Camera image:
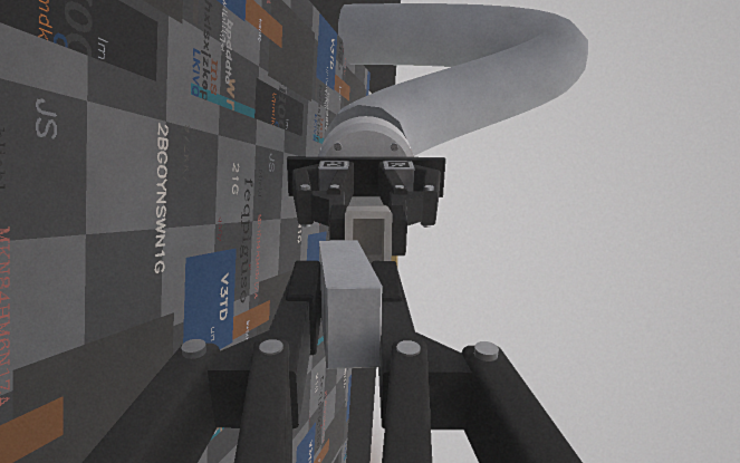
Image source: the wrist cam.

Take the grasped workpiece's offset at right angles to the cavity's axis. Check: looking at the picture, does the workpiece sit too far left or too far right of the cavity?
Too far left
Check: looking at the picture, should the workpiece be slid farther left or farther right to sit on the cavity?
Farther right
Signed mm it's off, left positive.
10.2 mm
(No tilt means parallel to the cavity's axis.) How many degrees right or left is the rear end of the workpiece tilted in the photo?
6.0° right.
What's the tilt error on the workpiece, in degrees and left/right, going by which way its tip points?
6.0° left
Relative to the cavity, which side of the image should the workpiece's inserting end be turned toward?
Right
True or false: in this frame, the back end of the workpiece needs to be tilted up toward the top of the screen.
True
